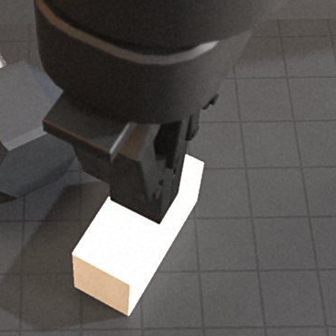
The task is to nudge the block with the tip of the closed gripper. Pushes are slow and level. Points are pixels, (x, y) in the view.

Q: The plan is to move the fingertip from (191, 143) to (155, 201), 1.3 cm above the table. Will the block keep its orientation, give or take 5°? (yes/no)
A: yes
